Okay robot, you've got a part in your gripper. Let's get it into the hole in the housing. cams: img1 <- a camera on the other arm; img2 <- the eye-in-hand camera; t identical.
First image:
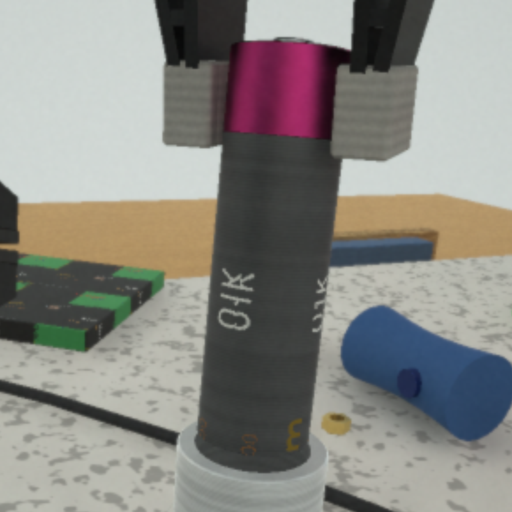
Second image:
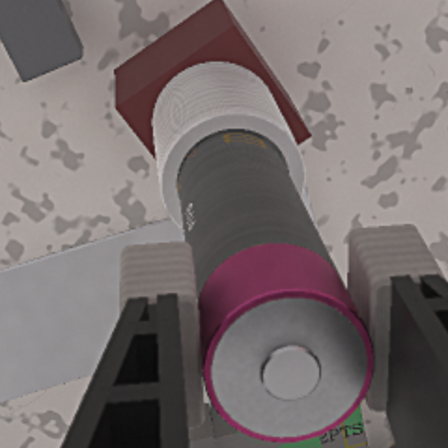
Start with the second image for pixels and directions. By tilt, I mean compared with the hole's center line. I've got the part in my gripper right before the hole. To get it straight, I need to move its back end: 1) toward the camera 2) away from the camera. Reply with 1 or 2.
2
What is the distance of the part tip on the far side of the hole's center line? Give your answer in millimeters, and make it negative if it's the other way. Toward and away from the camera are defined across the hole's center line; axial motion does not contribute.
-0.2
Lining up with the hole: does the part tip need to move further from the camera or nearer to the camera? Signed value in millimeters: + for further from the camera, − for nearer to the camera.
0.2
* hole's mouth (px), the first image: (252, 444)
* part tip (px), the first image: (252, 436)
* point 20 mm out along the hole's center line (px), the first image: (261, 344)
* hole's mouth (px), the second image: (233, 182)
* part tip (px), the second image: (232, 184)
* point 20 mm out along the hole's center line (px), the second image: (247, 227)
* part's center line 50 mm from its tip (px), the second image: (267, 297)
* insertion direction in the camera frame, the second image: [-0.09, -0.38, 0.92]
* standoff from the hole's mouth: 1.6 mm
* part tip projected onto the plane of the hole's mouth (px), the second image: (231, 181)
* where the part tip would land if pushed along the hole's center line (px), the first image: (251, 443)
